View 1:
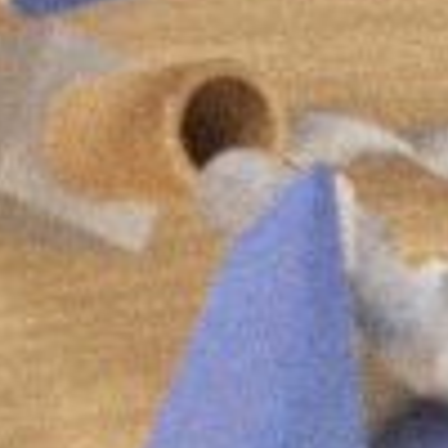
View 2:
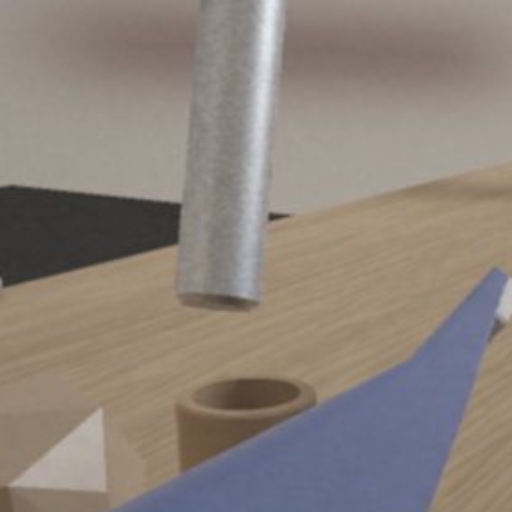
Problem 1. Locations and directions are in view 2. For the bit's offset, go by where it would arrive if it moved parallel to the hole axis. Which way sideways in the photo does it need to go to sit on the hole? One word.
right
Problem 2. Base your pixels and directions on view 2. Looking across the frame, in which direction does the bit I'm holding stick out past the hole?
To the left.
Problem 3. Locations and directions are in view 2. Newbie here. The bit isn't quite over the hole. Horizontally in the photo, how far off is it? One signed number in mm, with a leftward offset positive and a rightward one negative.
+3 mm
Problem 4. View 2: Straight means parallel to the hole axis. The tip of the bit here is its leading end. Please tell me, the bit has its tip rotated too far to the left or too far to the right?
Too far to the left.
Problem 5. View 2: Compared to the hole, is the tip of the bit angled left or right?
Left.
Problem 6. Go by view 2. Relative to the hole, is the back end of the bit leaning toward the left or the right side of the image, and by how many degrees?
Toward the right side, 8 degrees
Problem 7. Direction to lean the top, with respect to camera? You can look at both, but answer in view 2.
Toward the camera.
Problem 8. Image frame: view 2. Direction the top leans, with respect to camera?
Away from the camera.
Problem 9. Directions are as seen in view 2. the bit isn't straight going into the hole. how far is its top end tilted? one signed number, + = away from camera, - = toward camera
+20°
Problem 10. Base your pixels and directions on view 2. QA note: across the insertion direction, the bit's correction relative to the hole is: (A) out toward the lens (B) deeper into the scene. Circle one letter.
A
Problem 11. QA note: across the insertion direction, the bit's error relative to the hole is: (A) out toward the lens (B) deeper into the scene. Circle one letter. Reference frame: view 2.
B
